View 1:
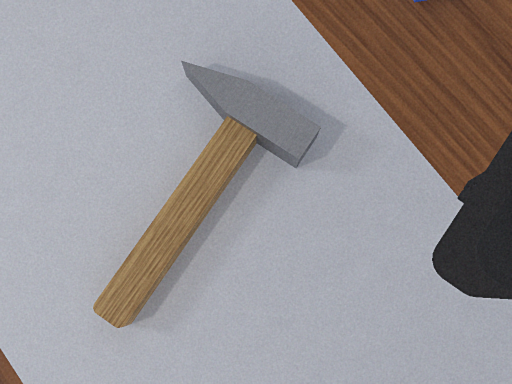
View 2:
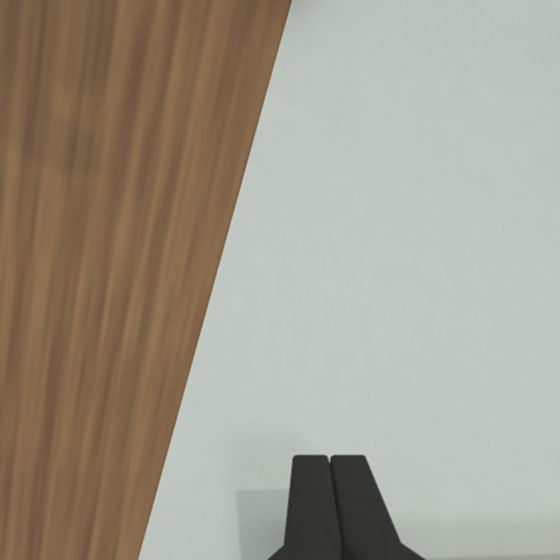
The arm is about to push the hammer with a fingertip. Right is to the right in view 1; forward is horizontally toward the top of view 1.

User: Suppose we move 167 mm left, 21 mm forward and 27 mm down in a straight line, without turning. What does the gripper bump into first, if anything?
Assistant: Nothing
